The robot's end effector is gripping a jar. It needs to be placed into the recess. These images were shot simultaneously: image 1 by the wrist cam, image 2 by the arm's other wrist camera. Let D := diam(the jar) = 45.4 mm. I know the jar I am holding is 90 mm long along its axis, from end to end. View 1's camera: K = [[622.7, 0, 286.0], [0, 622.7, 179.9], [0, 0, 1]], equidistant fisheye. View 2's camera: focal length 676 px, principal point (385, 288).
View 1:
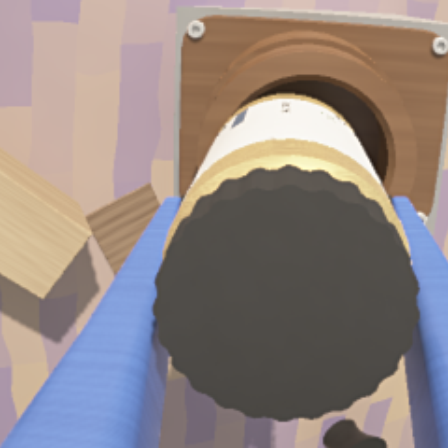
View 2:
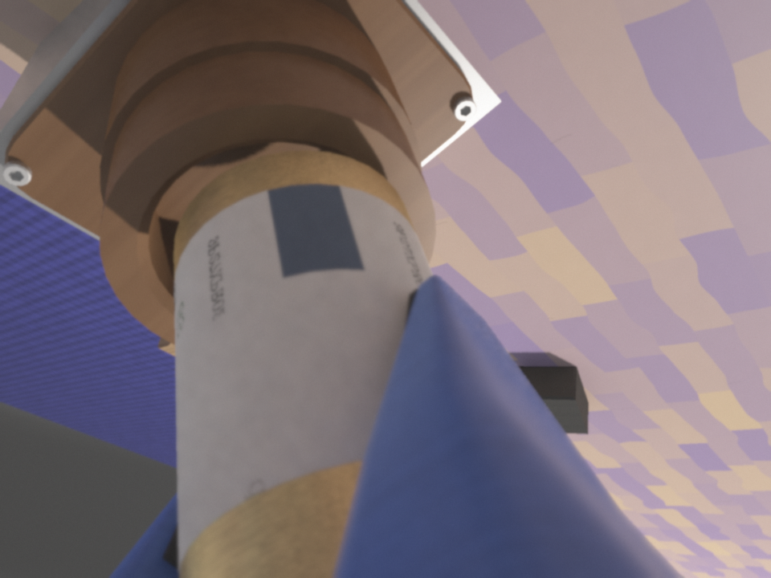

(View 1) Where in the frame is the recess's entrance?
(307, 162)
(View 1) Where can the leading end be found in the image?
(286, 169)
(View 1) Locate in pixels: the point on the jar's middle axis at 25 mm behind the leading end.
(286, 194)
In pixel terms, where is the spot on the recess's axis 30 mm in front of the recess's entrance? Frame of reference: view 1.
(311, 196)
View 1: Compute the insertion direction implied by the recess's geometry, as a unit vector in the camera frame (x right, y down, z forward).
[0.00, -0.32, 0.95]
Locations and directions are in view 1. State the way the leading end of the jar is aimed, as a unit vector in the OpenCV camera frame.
[0.00, -0.27, 0.96]
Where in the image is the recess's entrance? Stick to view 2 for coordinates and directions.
(276, 254)
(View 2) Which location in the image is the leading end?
(295, 243)
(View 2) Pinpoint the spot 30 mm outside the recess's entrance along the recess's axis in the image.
(290, 366)
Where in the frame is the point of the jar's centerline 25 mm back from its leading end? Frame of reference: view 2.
(314, 339)
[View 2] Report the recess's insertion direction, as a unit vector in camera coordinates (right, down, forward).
[-0.19, -0.68, 0.71]
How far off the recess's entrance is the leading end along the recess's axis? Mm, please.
4 mm
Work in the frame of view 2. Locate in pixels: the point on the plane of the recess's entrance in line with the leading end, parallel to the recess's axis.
(293, 232)
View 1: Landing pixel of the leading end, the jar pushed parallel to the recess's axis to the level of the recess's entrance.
(286, 165)
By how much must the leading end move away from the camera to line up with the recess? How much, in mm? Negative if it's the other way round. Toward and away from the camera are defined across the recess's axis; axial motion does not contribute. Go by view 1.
-1
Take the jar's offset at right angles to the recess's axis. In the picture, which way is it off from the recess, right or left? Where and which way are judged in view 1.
left
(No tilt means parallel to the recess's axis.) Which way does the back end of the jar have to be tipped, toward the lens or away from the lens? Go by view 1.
Away from the lens
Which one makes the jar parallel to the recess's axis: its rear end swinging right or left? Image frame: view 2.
left
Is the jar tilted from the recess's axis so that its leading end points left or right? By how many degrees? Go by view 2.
2° left
